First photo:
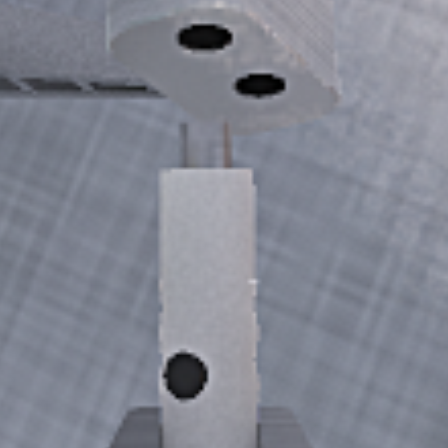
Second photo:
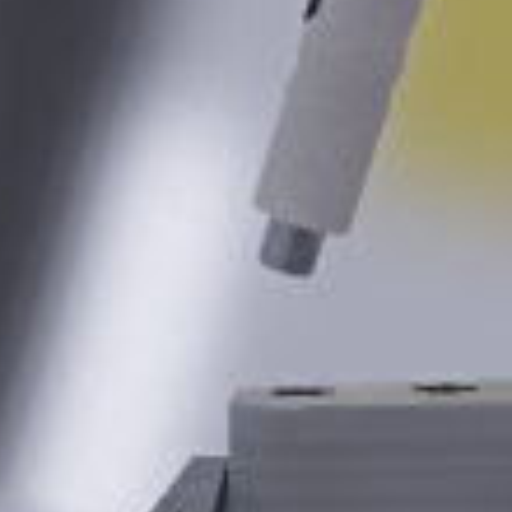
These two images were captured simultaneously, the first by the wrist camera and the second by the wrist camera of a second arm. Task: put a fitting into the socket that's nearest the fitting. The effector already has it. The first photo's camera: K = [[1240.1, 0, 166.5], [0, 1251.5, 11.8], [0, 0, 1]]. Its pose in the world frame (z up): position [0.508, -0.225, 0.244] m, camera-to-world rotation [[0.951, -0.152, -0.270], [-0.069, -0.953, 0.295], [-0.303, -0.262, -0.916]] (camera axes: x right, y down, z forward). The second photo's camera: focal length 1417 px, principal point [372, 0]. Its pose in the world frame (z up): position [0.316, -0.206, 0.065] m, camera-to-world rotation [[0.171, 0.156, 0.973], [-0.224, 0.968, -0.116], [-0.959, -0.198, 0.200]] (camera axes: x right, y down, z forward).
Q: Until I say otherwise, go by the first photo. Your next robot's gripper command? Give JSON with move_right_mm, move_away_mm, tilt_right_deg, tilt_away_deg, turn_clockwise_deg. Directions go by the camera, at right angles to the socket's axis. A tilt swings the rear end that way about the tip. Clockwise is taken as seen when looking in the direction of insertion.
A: {"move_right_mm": -0.1, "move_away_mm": 2.1, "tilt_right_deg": 0, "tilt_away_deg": -20, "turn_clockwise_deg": 0}
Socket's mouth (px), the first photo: [204, 38]
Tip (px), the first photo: [206, 123]
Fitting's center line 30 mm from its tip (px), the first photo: [209, 379]
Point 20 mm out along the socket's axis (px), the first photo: [206, 183]
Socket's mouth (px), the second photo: [301, 391]
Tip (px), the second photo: [284, 267]
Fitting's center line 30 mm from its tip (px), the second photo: [366, 5]
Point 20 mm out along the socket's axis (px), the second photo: [300, 202]
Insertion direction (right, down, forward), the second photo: [0.01, 0.99, -0.16]
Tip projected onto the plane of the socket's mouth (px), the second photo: [284, 390]
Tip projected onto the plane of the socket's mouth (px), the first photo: [205, 30]
